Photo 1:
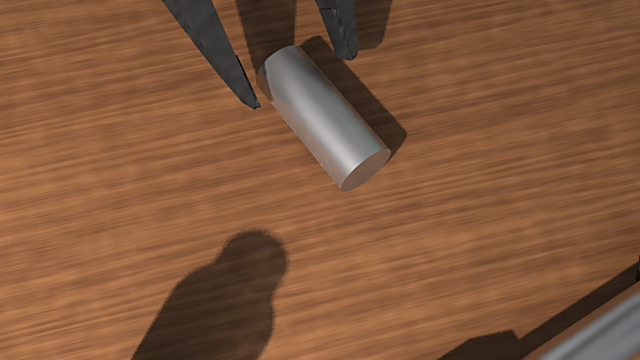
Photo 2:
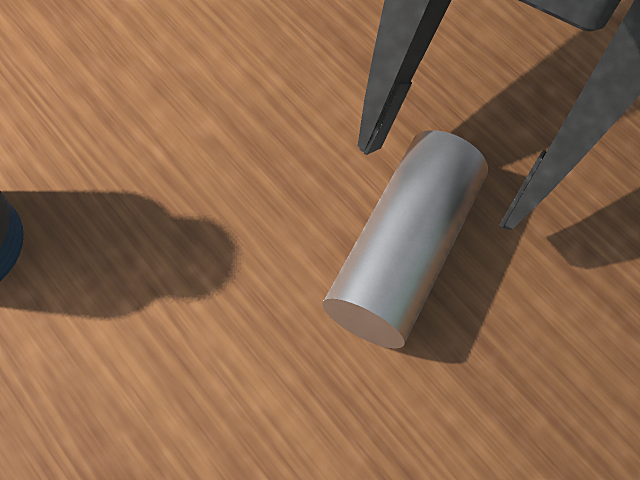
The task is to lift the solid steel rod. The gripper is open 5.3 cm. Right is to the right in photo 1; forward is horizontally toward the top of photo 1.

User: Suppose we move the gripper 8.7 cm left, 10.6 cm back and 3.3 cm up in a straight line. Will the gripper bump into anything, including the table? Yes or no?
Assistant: Yes
